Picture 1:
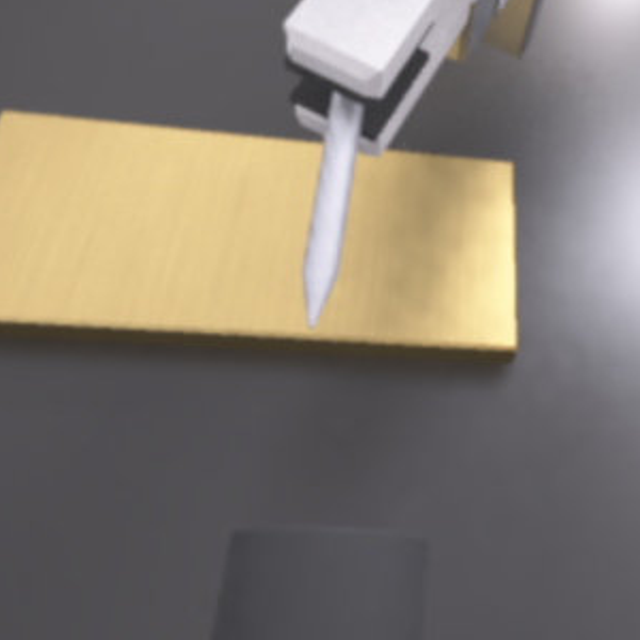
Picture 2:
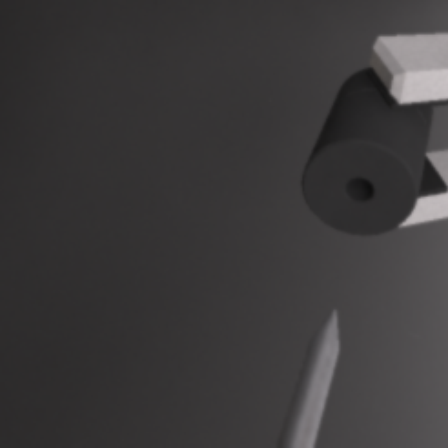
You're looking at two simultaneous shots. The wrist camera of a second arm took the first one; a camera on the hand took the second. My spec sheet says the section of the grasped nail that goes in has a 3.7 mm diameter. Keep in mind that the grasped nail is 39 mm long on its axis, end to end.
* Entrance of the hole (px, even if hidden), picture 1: [333, 533]
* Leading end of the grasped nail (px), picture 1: [310, 327]
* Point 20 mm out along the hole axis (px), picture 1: [362, 313]
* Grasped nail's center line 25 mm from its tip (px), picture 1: [346, 111]
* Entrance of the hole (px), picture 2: [359, 190]
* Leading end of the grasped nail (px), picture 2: [333, 311]
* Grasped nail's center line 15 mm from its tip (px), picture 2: [302, 419]
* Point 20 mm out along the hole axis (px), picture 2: [327, 292]
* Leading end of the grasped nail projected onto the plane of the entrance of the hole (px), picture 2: [361, 217]
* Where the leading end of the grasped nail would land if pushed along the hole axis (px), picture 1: [277, 531]
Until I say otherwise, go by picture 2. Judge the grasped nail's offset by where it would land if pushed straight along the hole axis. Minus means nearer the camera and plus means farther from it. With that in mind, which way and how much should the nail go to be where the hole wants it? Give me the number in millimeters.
-4.6 mm
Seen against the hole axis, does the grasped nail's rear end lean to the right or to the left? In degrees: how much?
0°
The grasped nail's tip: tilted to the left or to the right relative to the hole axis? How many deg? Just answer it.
0°
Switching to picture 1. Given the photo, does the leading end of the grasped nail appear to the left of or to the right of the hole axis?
Left
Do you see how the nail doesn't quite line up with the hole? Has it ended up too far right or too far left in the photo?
It's ended up too far left.
